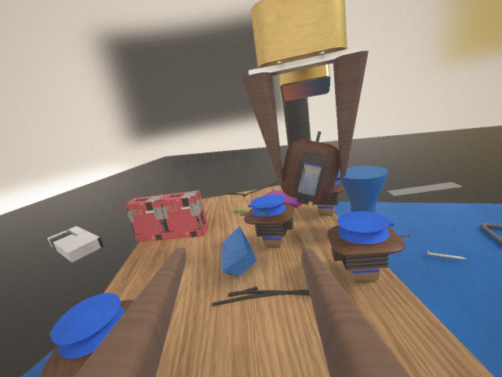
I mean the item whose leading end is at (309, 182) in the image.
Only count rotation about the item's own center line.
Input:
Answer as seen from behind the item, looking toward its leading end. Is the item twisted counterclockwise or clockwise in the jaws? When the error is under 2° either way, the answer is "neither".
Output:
Counterclockwise
